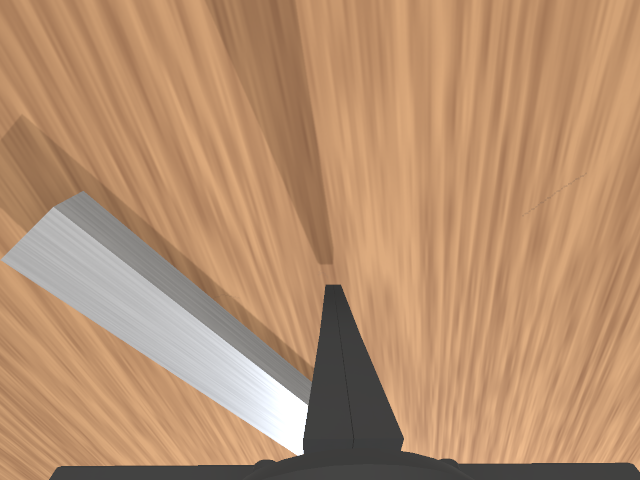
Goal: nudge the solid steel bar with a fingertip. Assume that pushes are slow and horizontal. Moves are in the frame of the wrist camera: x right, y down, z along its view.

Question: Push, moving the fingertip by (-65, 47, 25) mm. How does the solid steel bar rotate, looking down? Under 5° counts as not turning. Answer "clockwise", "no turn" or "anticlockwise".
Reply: clockwise

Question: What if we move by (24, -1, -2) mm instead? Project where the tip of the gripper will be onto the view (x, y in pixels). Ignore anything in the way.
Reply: (388, 288)

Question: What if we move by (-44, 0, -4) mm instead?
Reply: (229, 290)
